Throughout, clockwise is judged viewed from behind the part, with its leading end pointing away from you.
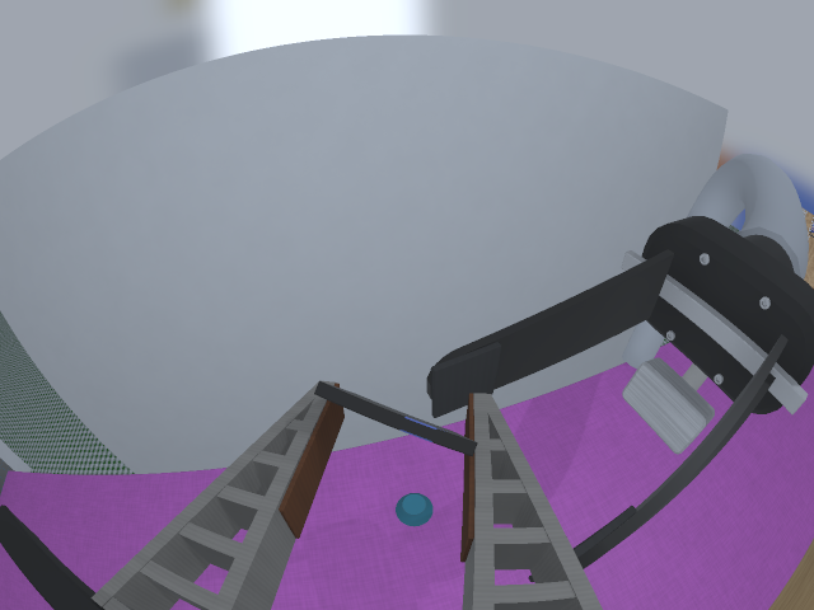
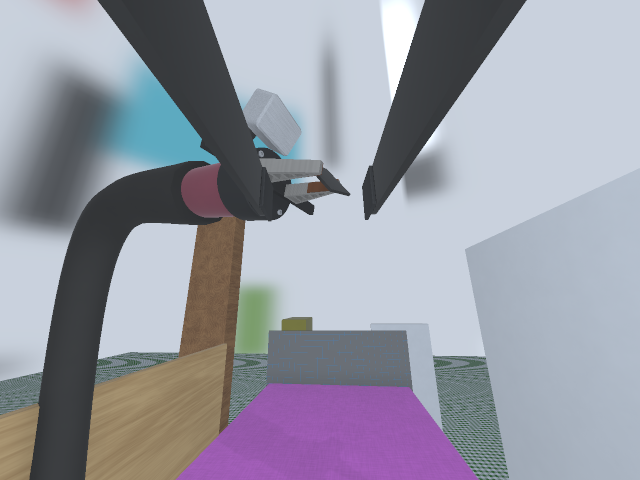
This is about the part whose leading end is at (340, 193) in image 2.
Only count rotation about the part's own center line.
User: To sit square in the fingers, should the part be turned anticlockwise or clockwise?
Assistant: anticlockwise

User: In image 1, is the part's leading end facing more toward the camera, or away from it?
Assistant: away
